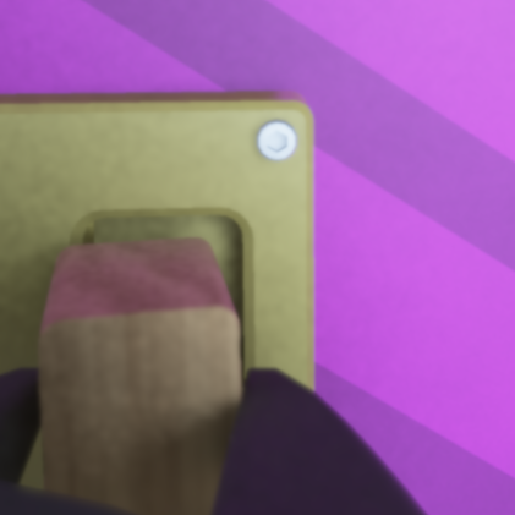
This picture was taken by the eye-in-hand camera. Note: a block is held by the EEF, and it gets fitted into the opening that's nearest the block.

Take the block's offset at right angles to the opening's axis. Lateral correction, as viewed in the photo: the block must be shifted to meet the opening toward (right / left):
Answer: Right
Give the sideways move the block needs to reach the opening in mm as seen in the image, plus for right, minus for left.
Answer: +2.9 mm
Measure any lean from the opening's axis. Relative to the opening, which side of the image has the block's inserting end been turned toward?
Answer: Left
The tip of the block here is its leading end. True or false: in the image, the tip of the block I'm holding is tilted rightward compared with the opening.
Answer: False
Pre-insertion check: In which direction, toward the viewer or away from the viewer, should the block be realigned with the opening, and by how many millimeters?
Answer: Toward the viewer, 2.2 mm
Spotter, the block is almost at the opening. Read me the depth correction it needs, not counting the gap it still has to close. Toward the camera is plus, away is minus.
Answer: +2.2 mm
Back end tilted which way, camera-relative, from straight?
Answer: Toward the camera.
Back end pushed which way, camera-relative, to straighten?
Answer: Away from the camera.
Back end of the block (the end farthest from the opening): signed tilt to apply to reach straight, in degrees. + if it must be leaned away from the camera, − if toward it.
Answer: 2°
